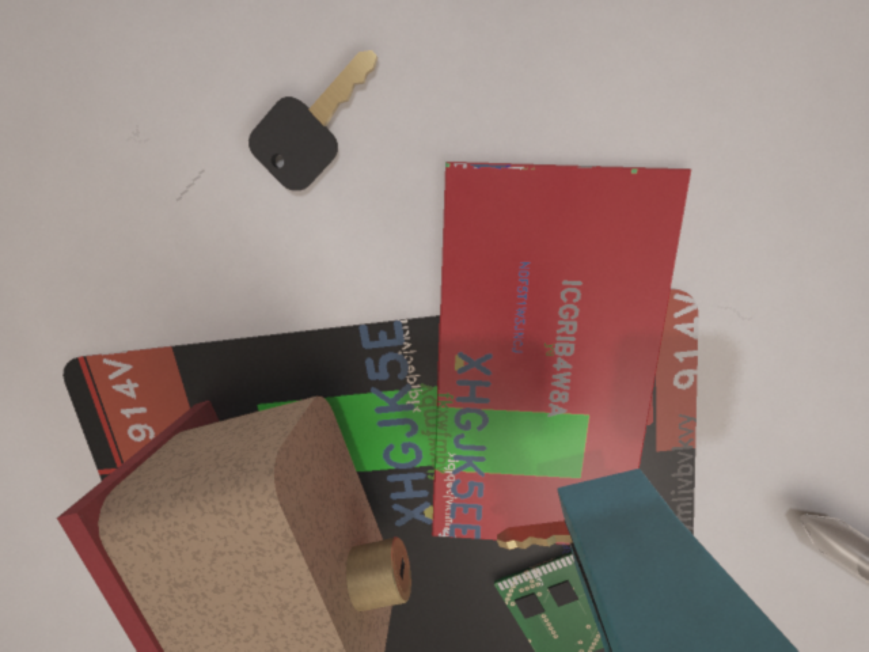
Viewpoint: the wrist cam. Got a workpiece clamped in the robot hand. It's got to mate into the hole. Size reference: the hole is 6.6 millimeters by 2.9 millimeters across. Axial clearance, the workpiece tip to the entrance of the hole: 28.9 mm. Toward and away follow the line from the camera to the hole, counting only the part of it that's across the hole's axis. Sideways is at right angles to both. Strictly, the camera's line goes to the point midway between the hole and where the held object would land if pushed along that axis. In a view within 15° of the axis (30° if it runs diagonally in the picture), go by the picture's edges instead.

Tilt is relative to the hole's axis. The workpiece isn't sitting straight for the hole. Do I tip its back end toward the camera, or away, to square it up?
Away
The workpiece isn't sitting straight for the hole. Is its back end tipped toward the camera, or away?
Toward
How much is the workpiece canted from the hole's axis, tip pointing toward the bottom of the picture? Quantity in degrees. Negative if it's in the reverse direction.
-5
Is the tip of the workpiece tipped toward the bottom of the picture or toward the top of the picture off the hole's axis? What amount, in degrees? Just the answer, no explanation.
Up, 5°
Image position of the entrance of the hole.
(402, 568)
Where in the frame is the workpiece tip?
(498, 540)
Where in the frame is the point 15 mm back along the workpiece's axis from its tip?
(549, 534)
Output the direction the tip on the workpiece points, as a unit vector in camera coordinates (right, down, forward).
[-0.91, 0.26, 0.33]
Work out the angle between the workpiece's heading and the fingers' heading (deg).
76°
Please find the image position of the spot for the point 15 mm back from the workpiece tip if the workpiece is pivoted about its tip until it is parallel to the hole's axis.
(549, 529)
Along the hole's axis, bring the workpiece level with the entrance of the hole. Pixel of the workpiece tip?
(403, 560)
